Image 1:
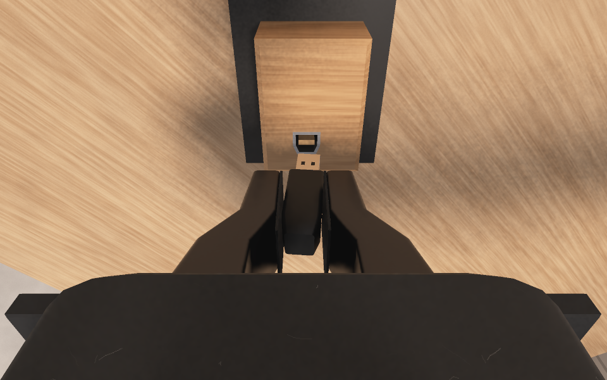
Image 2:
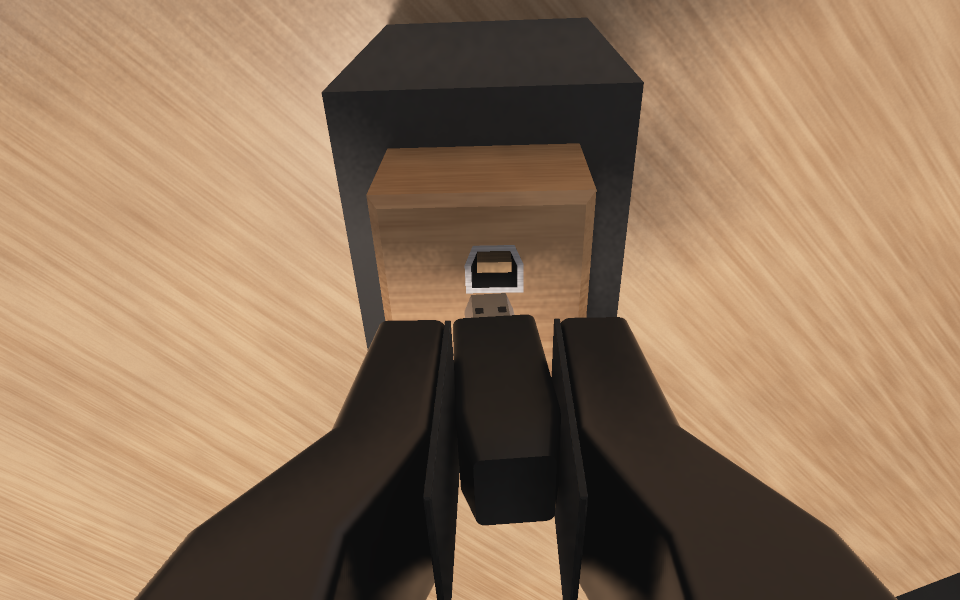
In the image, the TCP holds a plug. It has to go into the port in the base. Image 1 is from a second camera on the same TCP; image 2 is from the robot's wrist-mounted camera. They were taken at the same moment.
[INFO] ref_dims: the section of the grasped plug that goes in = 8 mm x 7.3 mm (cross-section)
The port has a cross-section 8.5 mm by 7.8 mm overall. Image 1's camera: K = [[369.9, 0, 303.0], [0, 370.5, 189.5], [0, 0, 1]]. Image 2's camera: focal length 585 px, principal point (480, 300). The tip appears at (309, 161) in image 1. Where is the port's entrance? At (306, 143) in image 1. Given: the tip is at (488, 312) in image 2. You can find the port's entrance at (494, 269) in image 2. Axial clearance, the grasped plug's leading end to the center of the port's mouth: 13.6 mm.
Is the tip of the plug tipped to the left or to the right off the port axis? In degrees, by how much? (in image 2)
5° left
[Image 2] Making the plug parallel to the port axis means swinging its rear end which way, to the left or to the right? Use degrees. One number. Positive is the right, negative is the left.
-5
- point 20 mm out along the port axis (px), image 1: (306, 171)
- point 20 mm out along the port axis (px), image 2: (493, 334)
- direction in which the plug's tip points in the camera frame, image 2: [-0.06, -0.47, 0.88]
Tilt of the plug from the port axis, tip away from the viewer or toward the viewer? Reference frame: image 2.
away
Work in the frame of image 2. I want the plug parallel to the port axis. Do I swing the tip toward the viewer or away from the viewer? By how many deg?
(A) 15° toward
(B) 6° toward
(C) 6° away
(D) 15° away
B
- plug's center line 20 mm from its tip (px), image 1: (304, 199)
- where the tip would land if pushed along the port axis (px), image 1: (308, 142)
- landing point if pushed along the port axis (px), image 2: (489, 270)
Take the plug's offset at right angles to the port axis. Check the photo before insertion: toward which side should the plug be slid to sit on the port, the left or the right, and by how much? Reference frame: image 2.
The right, 0.9 mm
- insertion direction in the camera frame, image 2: [0.02, -0.55, 0.83]
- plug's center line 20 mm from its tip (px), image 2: (499, 384)
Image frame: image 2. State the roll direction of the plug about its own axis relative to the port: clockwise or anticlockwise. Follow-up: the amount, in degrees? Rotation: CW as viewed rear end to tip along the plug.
0°
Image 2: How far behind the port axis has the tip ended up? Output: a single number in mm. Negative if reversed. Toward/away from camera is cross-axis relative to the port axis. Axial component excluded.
0.3
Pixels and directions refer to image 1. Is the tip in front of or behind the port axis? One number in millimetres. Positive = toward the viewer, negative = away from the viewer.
0.2
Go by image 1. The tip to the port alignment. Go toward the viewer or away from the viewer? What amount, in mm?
0.2 mm away
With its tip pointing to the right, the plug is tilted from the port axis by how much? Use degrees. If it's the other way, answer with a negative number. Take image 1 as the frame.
5
